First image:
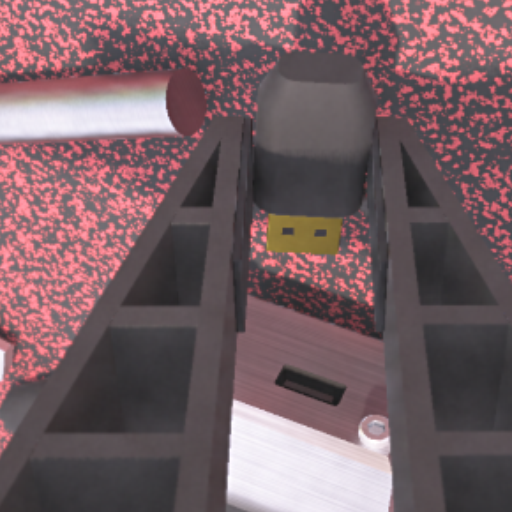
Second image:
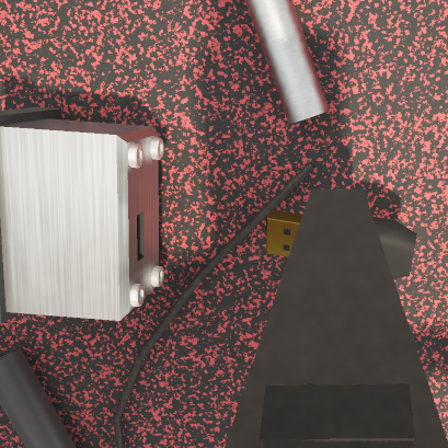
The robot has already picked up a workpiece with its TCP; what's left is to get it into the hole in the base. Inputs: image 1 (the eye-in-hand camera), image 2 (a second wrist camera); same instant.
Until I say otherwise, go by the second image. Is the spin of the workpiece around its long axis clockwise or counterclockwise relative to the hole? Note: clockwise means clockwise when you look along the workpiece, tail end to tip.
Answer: counterclockwise
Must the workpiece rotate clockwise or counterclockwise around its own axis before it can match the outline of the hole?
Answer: clockwise
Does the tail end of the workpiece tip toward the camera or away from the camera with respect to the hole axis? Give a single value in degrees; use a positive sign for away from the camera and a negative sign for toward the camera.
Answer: -3
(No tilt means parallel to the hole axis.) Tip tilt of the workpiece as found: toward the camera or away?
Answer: As found, the tip is tilted 3° away from the camera.
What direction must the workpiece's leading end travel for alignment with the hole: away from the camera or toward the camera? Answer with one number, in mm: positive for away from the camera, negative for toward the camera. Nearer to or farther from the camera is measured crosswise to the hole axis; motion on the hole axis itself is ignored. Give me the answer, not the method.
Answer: -0.8
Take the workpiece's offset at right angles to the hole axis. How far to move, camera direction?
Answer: 0.8 mm toward the camera.
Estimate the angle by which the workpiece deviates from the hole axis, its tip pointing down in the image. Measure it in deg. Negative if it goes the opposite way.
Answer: -5
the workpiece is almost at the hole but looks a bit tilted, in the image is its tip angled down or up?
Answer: its tip is angled up.
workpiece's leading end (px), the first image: [302, 243]
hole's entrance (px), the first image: [310, 384]
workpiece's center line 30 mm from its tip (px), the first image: [315, 115]
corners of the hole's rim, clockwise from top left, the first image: [284, 363], [347, 385], [337, 407], [273, 384]
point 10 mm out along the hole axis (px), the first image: [312, 350]
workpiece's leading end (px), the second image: [268, 231]
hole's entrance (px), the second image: [140, 236]
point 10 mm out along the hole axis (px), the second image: [177, 239]
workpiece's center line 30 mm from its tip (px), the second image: [377, 249]
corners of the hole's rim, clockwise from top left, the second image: [136, 215], [143, 211], [144, 256], [137, 261]
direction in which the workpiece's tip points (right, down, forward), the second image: [-0.99, -0.16, 0.06]
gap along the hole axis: 34.1 mm
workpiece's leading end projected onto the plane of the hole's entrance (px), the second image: [142, 222]
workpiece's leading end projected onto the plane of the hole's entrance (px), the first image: [296, 371]
